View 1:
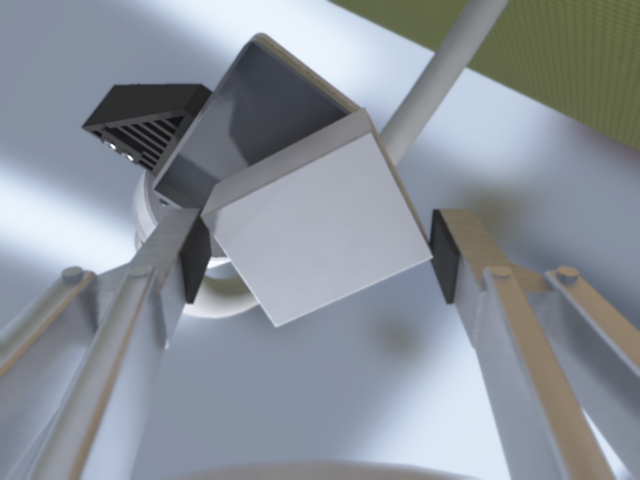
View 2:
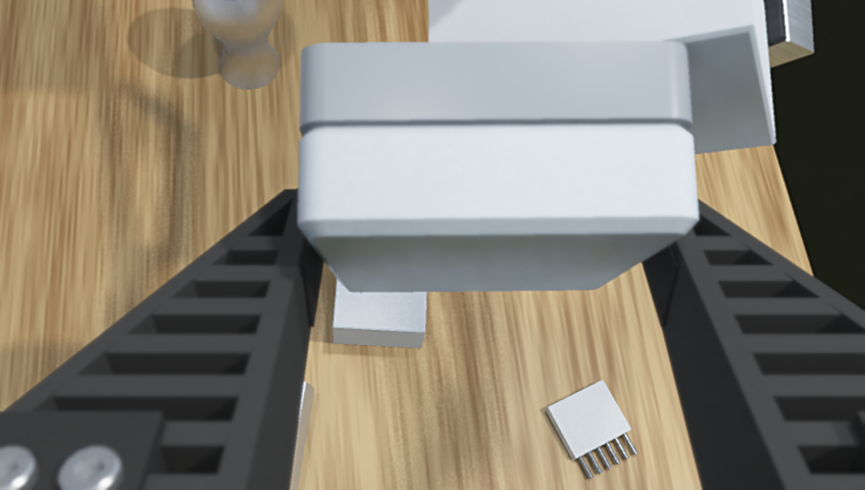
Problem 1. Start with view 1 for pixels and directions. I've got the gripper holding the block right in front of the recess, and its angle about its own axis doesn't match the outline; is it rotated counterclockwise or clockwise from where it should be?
It's rotated 25° clockwise from where it should be.
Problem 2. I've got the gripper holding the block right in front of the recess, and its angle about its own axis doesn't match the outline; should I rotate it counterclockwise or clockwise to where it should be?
Rotate it 25° counterclockwise.
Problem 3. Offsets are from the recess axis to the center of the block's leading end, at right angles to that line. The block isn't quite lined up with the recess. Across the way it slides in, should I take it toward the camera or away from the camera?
toward
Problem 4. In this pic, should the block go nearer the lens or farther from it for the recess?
Nearer
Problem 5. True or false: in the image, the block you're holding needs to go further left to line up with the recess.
True
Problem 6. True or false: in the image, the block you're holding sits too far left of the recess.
False
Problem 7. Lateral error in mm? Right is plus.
20 mm
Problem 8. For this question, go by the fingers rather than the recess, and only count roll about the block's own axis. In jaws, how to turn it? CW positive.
+28°
